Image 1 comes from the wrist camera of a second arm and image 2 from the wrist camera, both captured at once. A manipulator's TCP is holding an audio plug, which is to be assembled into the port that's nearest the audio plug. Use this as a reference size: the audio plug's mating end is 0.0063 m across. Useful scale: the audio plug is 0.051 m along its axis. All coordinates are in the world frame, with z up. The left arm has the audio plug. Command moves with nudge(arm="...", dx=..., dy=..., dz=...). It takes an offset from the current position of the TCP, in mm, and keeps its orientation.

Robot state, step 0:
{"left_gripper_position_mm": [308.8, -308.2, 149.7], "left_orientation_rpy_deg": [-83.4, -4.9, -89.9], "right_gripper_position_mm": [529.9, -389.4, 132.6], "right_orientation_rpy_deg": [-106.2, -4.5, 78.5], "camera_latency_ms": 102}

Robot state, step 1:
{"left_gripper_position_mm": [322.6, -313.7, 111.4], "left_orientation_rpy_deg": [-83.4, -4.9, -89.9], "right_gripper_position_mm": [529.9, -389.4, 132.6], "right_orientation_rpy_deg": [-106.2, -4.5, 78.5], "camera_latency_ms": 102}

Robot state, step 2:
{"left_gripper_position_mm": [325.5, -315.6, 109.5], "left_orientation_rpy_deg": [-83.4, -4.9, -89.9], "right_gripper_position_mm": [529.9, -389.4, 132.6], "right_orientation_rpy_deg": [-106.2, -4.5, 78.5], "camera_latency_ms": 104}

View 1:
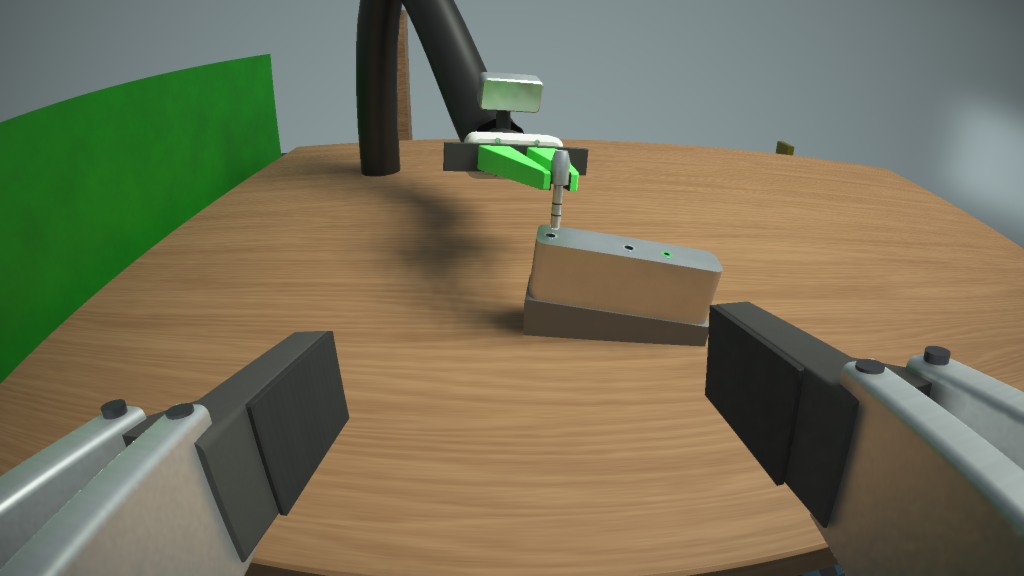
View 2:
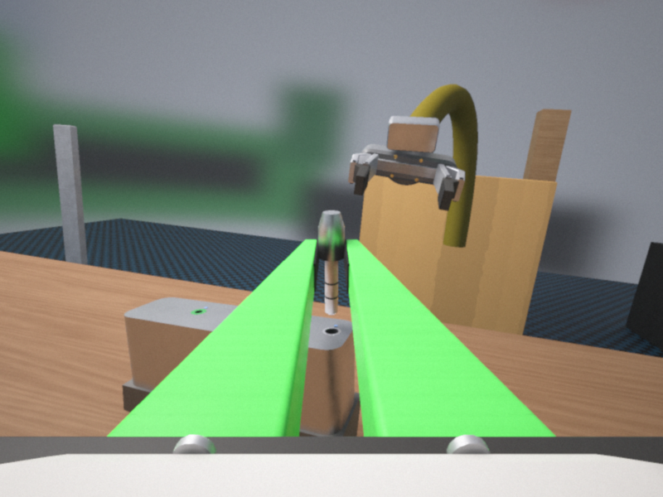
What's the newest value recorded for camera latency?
104 ms
